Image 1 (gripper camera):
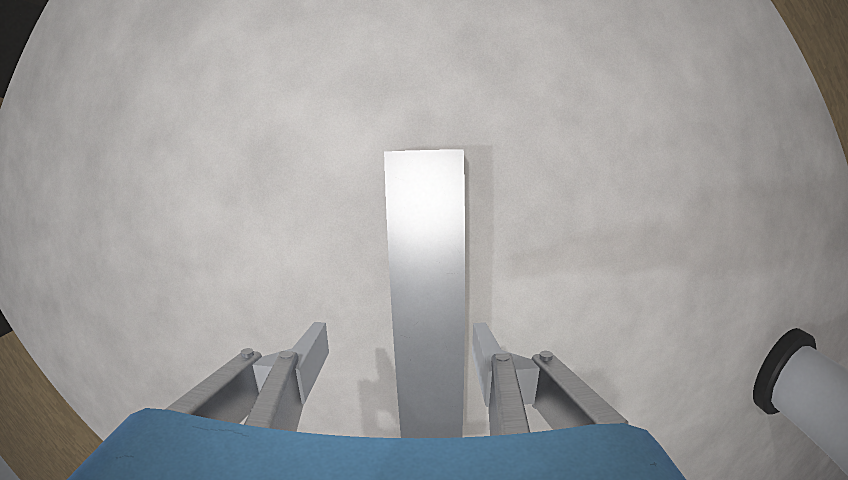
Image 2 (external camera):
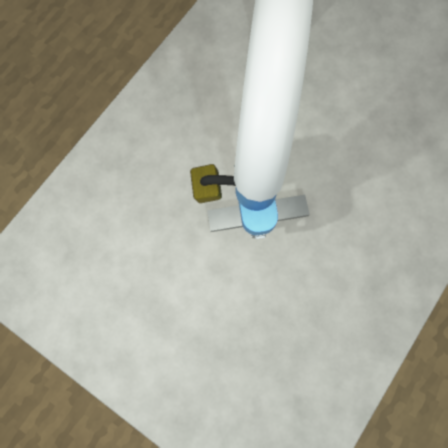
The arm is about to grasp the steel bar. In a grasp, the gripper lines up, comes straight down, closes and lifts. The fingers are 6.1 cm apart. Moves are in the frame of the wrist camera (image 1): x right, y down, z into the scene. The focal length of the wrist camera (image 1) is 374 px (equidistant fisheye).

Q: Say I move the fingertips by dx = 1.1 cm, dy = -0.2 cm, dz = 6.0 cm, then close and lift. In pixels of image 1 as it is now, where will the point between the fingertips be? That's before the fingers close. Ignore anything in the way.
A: (425, 308)

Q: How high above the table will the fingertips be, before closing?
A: 0.8 cm

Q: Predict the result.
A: It's held firmly, and lifts cleanly.

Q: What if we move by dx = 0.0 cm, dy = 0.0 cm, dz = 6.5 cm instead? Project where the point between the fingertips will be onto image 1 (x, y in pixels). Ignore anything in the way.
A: (406, 311)
